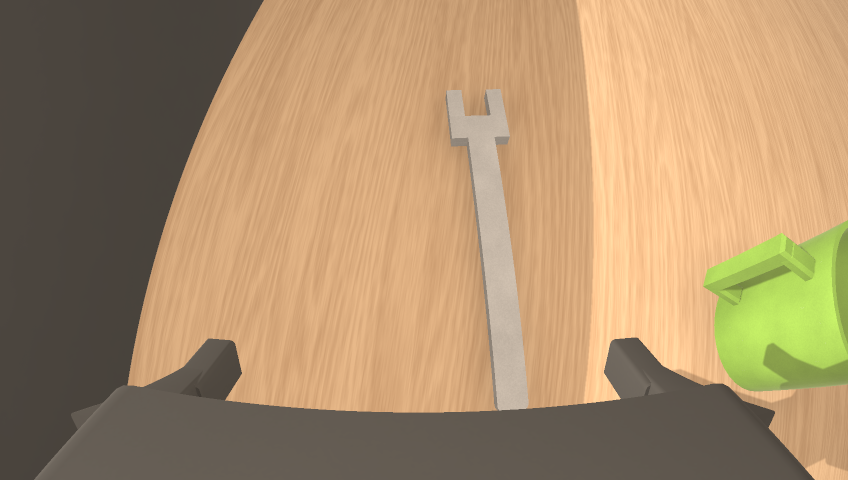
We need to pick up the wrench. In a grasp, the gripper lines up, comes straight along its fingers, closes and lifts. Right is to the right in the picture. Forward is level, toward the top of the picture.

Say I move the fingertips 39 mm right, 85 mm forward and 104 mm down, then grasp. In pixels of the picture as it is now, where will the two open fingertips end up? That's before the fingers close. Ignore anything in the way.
[398, 216] and [579, 217]

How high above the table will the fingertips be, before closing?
9 mm

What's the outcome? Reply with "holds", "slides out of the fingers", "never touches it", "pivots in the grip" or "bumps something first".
holds

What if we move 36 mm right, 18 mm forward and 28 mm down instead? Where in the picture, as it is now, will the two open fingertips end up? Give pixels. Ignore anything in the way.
[372, 315] and [654, 307]

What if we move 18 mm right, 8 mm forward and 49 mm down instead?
[332, 347] and [595, 341]

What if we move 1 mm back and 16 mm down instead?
[259, 362] and [586, 361]

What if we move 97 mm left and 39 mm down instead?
[96, 341] and [306, 364]

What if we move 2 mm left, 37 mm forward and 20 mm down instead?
[265, 255] and [567, 254]

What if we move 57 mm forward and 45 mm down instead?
[296, 228] and [549, 227]

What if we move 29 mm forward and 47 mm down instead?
[292, 293] and [553, 292]
